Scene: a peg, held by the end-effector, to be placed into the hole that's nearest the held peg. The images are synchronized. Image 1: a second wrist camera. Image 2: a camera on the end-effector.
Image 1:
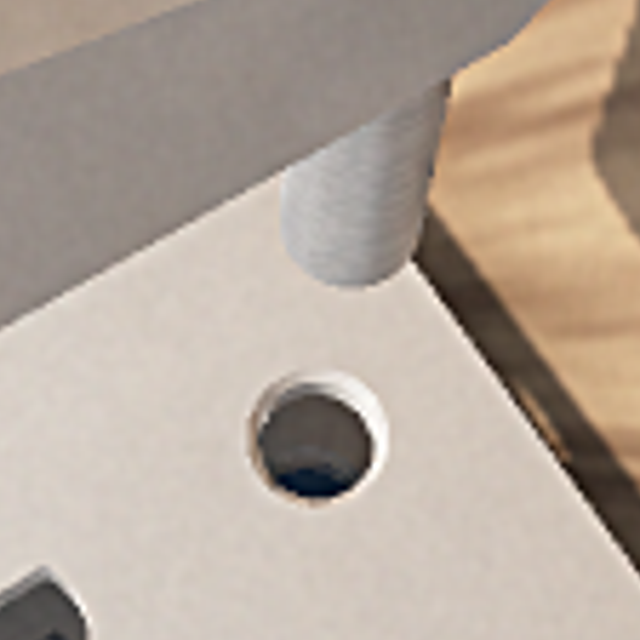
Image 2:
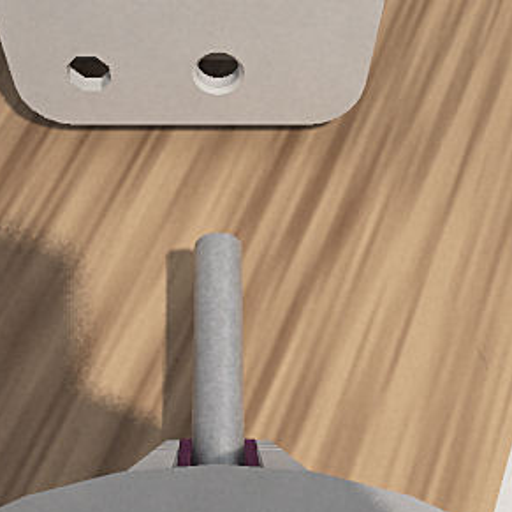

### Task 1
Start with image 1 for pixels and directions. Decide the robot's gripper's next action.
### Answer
It's lined up and straight, so slide it straight in.
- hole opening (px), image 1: (318, 436)
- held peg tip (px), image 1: (350, 220)
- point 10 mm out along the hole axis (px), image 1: (324, 392)
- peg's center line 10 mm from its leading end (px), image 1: (360, 151)
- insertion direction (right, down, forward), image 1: [-0.07, 0.54, 0.84]
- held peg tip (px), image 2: (218, 247)
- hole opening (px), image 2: (218, 73)
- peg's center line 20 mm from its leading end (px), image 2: (218, 345)
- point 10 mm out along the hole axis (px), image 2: (218, 112)
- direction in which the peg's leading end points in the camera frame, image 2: [0.00, -0.93, 0.37]
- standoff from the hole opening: 41.5 mm
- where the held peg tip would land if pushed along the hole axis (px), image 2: (218, 73)
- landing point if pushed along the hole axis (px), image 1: (318, 436)
